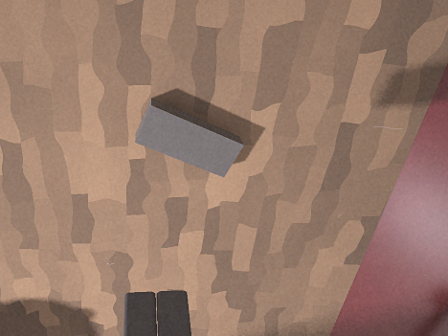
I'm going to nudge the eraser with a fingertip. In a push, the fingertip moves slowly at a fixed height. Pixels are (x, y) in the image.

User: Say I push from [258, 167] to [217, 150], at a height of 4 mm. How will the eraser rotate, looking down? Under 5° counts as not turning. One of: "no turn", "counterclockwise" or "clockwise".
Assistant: no turn
